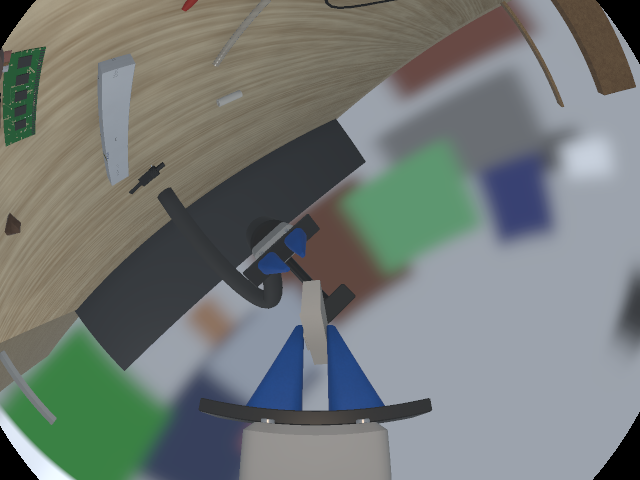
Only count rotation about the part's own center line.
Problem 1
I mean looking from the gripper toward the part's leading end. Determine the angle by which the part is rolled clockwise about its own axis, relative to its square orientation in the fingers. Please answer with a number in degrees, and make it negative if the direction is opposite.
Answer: -9
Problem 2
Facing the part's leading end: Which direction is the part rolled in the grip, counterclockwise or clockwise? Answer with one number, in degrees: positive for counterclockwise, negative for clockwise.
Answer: -9
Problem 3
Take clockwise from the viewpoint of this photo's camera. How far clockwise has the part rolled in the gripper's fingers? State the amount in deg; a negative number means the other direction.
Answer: -9
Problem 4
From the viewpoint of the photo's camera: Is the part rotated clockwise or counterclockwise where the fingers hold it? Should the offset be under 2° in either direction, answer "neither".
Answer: Counterclockwise
